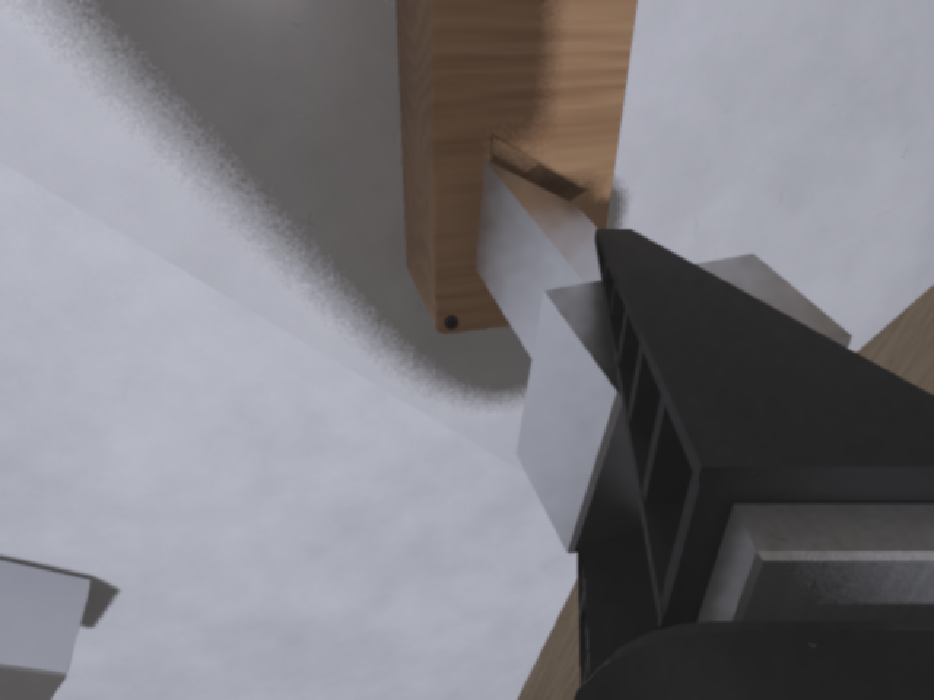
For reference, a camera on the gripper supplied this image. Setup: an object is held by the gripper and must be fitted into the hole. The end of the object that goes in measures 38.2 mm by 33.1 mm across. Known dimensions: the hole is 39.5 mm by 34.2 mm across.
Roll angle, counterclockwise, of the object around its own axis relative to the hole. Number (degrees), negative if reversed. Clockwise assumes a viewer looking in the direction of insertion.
1

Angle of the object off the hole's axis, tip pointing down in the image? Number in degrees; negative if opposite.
-11

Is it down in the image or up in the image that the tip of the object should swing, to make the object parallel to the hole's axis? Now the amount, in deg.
down, 11 degrees

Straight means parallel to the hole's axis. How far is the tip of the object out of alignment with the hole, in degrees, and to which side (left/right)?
4 degrees, left

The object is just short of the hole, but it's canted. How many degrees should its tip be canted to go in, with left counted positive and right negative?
-4°

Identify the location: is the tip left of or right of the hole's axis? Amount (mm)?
left, 8.7 mm

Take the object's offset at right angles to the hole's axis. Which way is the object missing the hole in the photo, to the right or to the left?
It's missing it to the left.
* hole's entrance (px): (524, 196)
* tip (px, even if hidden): (511, 211)
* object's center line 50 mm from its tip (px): (585, 306)
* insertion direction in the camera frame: [-0.27, -0.51, 0.82]
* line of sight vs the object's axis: 39 degrees
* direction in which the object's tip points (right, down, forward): [-0.34, -0.65, 0.68]
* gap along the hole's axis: 11.9 mm
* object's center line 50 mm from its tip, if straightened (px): (577, 277)
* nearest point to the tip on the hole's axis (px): (537, 208)
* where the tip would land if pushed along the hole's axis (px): (499, 199)
